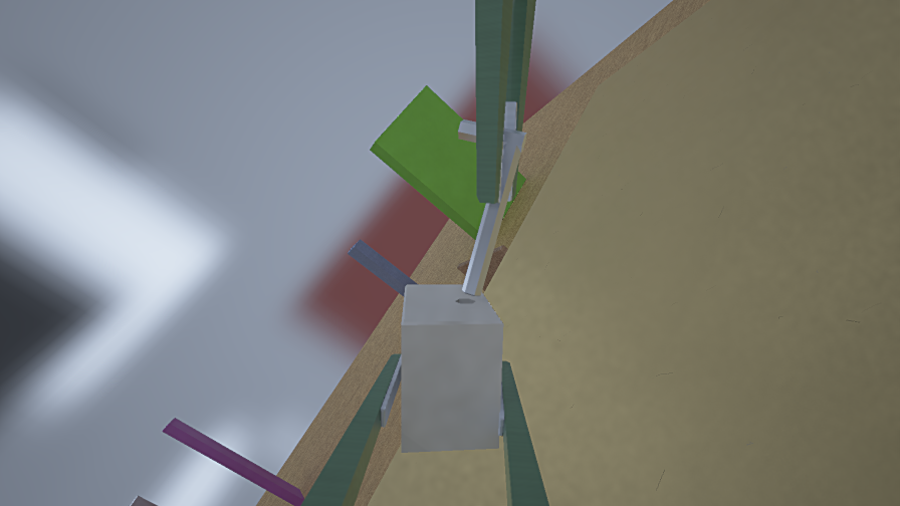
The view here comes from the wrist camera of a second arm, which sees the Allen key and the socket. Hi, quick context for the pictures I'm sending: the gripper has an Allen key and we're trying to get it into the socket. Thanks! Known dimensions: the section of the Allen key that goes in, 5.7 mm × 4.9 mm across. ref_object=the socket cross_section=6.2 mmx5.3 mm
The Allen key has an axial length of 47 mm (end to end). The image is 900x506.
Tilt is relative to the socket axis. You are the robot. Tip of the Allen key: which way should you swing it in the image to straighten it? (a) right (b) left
a
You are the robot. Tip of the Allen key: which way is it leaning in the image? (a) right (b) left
b
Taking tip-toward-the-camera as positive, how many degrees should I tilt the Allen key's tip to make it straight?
-5 degrees
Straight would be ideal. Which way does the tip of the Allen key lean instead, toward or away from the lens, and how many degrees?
Toward the lens, 5°
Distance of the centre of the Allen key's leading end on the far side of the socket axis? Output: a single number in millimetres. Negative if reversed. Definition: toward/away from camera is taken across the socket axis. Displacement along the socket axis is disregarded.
-0.4
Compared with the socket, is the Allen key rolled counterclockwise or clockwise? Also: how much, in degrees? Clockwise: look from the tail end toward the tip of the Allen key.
Clockwise, 21°
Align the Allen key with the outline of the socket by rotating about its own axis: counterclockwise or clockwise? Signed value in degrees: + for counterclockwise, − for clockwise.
+21
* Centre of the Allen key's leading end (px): (470, 294)
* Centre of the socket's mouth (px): (465, 301)
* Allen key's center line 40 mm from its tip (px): (509, 156)
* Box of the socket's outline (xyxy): [455, 298, 475, 303]
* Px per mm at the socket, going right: 3.5
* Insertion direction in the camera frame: [-0.02, 0.99, 0.14]
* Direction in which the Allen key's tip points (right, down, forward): [-0.27, 0.96, 0.07]
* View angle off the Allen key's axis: 81°
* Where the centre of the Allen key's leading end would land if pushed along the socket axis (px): (470, 301)
